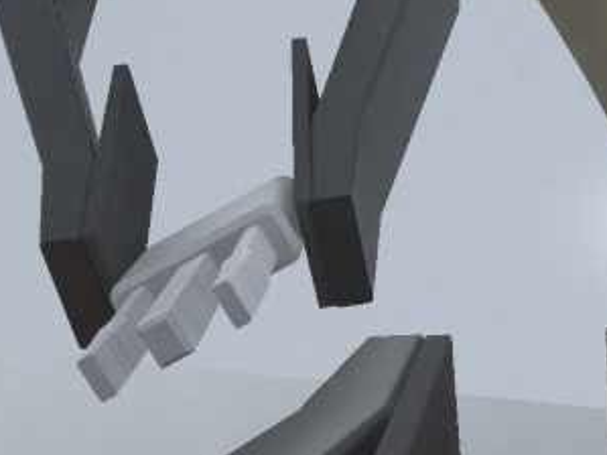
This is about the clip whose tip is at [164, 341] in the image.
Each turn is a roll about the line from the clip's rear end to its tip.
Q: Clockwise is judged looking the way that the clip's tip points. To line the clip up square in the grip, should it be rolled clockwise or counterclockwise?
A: counterclockwise
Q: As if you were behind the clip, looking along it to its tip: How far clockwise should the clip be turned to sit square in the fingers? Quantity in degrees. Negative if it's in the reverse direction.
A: -20
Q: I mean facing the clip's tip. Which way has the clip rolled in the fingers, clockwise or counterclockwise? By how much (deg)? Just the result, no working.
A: 20 deg counterclockwise
